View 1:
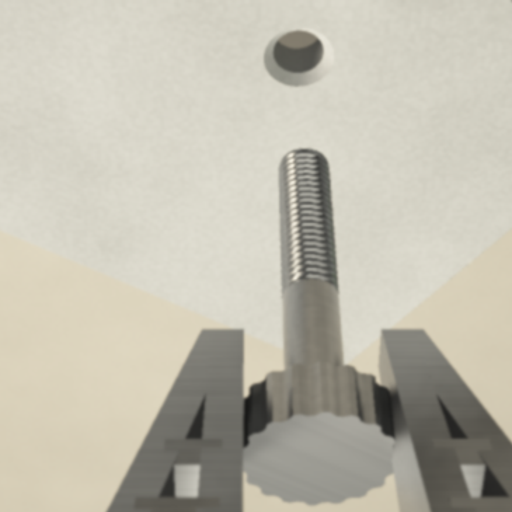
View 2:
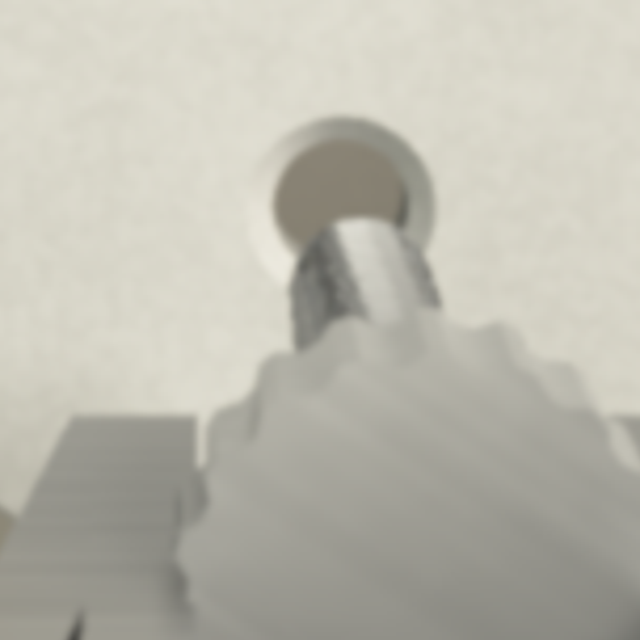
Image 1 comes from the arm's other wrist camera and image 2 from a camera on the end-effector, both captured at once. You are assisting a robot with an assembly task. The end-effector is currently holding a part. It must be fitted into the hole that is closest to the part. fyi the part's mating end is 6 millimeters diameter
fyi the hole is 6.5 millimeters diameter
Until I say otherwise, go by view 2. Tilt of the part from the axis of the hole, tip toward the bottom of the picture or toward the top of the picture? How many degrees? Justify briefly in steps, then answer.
Tip at [360, 286]
30 mm back along its center line: [402, 490]
If it were straight, that would be at [402, 448]
The difference has a component of 42.1 px toward the bottom of the picture
At about 30.7 px/mm, that's 42.1 / 30.7 = 1.4 mm
Its tail end leans asin(1.4 / 30) = 3° that way, so its tip points toward the top of the picture
Answer: up, 3°

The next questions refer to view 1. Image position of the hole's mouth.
[298, 58]

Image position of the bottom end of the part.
[303, 166]

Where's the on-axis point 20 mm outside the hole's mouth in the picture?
[303, 163]

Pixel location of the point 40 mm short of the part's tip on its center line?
[318, 452]

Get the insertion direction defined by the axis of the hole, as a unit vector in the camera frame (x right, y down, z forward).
[0.00, -0.78, 0.63]

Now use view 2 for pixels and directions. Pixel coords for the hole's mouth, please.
[341, 211]

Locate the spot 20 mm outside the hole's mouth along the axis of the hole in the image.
[360, 282]

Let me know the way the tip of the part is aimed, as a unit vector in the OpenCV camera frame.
[0.00, -0.26, 0.96]

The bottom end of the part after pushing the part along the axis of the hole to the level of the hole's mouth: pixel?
[341, 212]

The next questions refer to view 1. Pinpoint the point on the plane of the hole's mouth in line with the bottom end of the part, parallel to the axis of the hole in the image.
[298, 57]

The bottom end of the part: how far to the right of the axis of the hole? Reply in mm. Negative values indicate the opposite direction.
0.0
